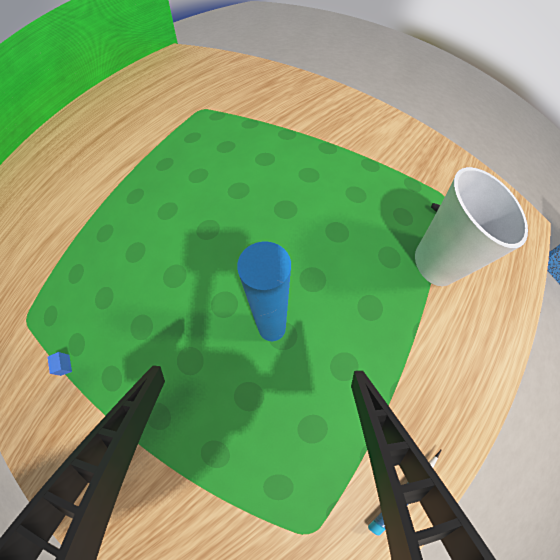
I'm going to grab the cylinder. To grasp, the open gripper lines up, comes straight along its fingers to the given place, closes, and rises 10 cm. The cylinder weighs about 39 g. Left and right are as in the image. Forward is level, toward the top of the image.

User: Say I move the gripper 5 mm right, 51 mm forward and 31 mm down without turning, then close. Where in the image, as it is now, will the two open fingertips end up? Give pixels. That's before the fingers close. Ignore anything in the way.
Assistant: [198, 296] and [342, 297]

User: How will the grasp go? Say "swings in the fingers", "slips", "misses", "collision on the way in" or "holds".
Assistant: holds

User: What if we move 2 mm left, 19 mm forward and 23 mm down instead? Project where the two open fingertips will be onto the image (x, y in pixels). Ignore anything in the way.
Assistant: [178, 343] and [337, 346]

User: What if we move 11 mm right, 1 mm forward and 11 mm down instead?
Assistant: [190, 374] and [366, 375]
